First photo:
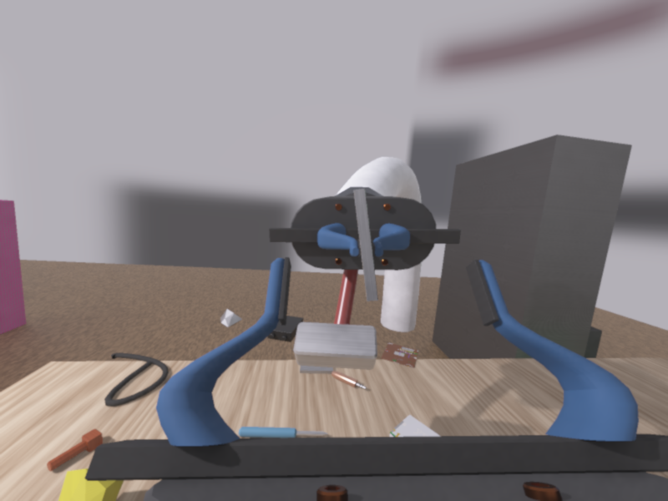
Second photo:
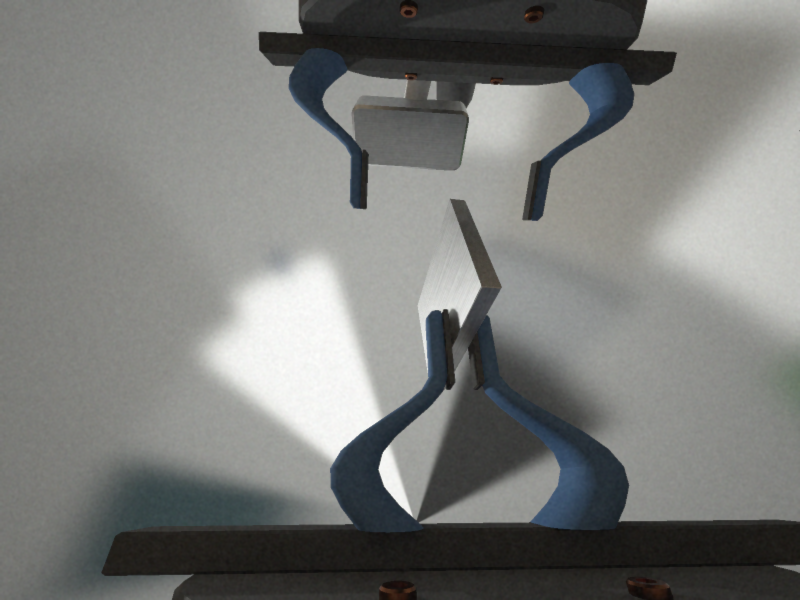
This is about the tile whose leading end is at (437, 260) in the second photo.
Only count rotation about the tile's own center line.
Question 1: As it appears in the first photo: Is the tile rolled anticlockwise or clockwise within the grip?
anticlockwise
